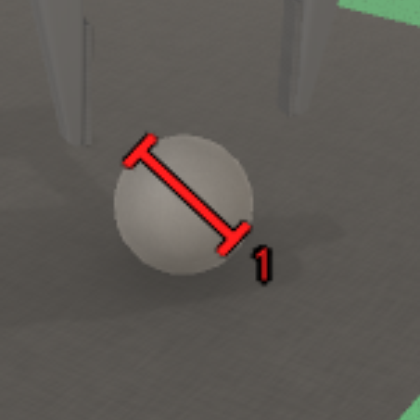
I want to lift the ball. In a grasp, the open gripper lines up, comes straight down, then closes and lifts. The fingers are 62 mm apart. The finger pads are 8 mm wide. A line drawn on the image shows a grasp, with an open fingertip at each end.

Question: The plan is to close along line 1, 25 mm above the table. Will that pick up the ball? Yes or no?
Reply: Yes
